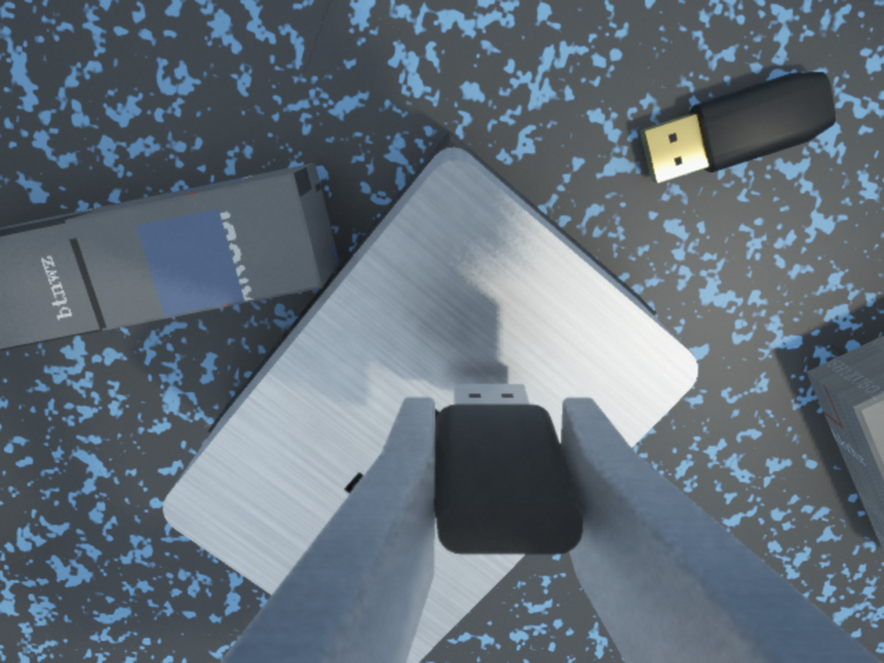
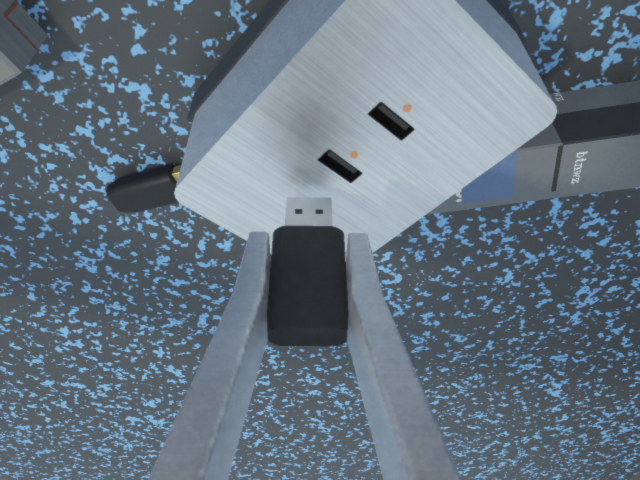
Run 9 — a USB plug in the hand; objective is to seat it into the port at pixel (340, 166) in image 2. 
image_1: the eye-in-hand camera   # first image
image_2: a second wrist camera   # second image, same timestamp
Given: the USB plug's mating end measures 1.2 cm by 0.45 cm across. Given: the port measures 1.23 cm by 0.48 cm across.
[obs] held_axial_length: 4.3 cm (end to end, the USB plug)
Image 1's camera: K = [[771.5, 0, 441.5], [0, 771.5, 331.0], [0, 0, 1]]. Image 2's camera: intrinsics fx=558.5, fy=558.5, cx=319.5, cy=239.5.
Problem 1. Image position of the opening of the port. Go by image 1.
(441, 428)

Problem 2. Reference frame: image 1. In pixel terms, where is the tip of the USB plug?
(488, 396)

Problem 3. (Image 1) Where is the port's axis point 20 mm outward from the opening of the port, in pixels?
(441, 481)

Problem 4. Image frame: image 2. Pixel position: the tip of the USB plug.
(308, 203)

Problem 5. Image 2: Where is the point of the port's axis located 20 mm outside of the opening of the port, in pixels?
(342, 219)

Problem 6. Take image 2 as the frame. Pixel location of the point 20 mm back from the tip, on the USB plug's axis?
(308, 258)

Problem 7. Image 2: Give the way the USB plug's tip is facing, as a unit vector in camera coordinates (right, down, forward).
[-0.01, -0.72, 0.69]

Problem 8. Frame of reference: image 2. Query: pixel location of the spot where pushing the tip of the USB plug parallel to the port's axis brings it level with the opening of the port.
(309, 190)

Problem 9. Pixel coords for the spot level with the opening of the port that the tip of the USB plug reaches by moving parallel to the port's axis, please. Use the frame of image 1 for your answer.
(487, 385)

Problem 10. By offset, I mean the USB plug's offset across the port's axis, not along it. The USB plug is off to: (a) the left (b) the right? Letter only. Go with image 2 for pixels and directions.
a

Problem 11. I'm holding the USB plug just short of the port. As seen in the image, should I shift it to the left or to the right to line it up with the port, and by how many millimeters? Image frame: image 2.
To the right, 8 mm

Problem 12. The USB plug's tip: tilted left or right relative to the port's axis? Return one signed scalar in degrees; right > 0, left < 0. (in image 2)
0

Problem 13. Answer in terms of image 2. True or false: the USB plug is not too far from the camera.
False

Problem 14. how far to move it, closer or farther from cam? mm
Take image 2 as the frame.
closer, 8 mm

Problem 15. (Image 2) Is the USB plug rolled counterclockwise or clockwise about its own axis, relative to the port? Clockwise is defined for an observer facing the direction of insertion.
Counterclockwise

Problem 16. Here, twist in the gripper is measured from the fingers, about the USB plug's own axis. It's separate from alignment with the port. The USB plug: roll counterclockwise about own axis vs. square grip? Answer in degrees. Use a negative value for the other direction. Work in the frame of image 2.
0

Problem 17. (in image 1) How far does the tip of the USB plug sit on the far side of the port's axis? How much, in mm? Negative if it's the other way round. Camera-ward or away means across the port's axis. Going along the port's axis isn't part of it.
-8
